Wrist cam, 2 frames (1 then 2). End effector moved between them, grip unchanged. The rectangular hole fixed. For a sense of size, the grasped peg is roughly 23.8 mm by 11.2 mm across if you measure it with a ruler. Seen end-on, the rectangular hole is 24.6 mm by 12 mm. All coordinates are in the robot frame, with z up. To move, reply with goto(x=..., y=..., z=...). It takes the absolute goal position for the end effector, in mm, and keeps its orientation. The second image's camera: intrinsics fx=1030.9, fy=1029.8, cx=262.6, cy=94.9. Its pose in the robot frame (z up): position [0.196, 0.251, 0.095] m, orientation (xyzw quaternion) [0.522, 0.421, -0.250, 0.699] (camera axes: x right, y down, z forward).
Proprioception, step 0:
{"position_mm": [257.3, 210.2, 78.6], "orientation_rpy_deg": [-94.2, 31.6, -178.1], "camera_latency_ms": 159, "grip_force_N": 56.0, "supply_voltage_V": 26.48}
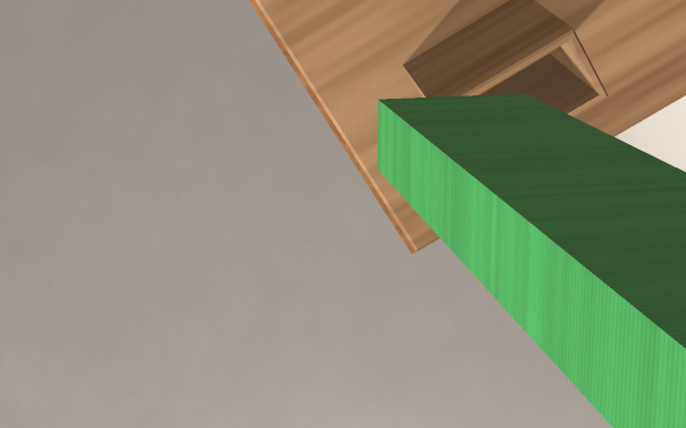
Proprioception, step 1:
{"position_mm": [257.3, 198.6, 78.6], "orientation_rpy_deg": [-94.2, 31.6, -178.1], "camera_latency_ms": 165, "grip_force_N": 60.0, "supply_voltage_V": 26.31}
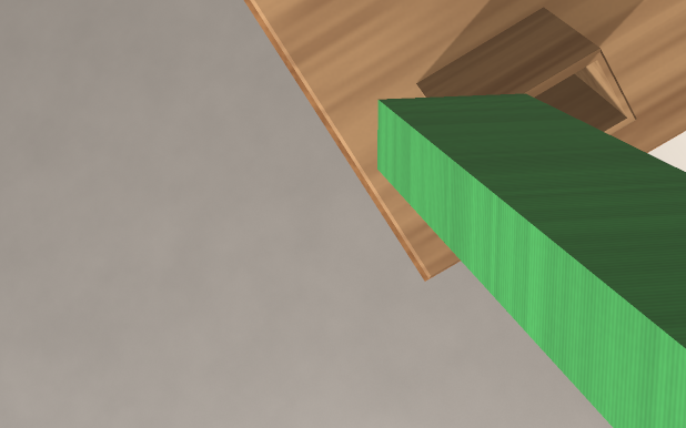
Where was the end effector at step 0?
[257.3, 210.2, 78.6]
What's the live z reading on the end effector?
78.6
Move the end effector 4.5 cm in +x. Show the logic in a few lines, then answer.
Now at [257.3, 198.6, 78.6]
Move by [45.0, 0.0, 0.0]
x: 257.3 + 45.0 = 302.3
y: 198.6 + 0.0 = 198.6
z: 78.6 + 0.0 = 78.6
So: goto(x=302.3, y=198.6, z=78.6)
